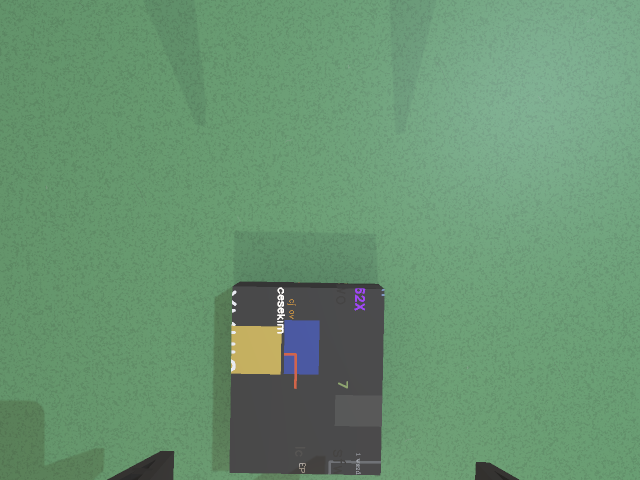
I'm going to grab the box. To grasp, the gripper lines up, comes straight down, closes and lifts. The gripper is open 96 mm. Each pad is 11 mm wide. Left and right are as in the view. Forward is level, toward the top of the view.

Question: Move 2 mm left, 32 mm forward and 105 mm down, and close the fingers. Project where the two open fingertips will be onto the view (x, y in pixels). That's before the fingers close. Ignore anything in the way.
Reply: [231, 310] and [404, 317]

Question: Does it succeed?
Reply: Yes.
